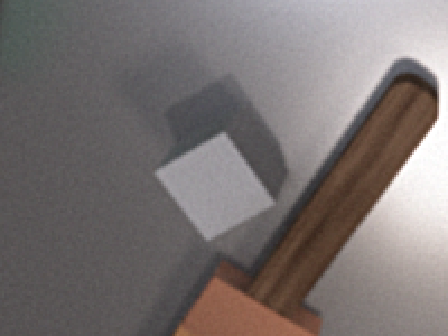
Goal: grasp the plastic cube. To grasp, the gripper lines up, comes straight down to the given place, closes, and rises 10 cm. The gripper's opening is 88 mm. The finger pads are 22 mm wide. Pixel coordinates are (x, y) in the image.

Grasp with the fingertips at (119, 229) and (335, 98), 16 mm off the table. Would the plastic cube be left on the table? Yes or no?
No
